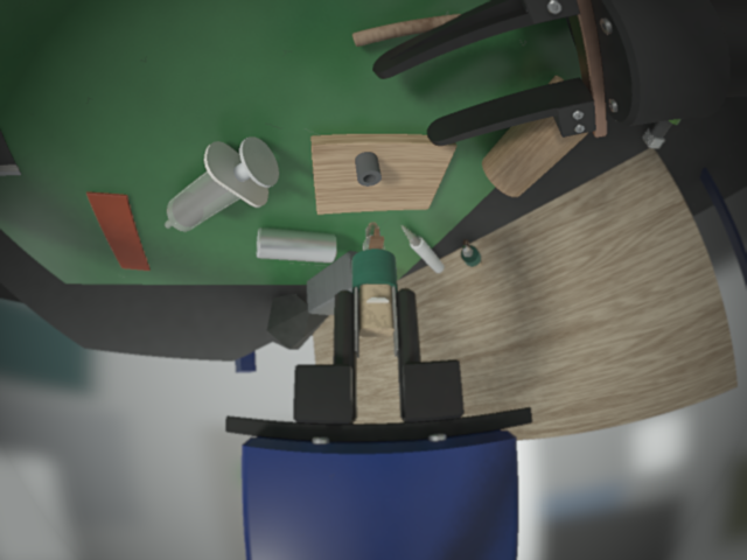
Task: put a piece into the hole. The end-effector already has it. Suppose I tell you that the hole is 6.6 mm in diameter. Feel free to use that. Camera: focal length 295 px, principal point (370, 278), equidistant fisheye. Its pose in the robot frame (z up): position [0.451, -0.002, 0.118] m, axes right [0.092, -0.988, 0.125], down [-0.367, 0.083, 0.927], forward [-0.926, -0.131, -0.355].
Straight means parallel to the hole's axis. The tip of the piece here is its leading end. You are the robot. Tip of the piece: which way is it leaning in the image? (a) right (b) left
a

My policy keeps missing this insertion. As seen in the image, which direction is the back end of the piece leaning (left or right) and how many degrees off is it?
Left, 5 degrees

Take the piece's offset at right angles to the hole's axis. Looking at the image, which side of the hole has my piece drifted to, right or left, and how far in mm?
Left, 1.8 mm

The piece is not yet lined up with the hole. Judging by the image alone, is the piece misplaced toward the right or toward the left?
Toward the left

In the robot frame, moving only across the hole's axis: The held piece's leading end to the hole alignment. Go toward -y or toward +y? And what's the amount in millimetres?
1.9 mm -y

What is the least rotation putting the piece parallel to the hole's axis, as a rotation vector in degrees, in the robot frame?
[7, -6, 0]

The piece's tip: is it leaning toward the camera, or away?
away

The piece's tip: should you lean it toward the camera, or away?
toward

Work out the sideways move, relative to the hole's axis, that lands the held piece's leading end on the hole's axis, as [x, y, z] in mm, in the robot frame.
[-0.3, -1.9, 0.0]

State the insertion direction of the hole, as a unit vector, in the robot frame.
[0.00, 0.00, -1.00]
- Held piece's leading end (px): (372, 224)
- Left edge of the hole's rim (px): (363, 179)
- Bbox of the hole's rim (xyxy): [363, 174, 376, 182]
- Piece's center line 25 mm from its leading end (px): (374, 273)
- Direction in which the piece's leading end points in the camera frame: [-0.02, -0.89, 0.46]
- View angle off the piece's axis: 52°
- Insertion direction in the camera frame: [-0.12, -0.93, 0.35]
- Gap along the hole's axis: 27.3 mm
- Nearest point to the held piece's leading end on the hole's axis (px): (377, 224)
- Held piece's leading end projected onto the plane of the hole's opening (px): (365, 178)
